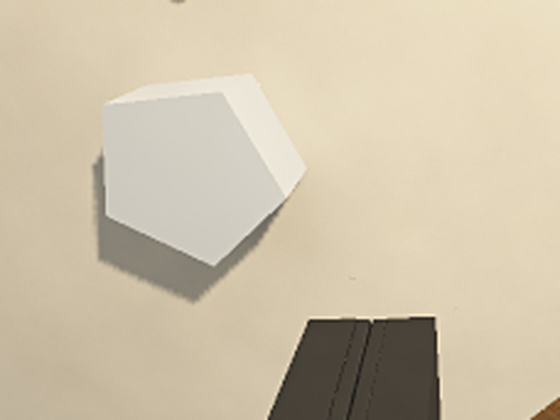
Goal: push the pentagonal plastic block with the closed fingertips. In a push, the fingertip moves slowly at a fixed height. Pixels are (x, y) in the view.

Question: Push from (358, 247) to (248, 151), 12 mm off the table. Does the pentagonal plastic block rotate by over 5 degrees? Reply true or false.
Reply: true
